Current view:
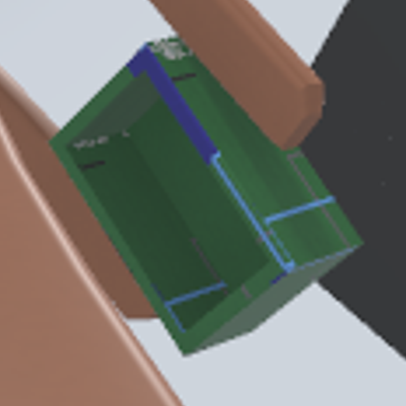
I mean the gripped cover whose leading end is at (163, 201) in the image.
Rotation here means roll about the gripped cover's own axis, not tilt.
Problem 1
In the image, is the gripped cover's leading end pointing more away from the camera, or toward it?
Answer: Toward
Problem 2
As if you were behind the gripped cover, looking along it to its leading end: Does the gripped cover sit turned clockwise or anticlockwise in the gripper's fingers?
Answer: Anticlockwise
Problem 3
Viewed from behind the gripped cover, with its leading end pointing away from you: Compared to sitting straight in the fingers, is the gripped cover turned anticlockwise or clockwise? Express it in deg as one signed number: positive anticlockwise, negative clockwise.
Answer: 10
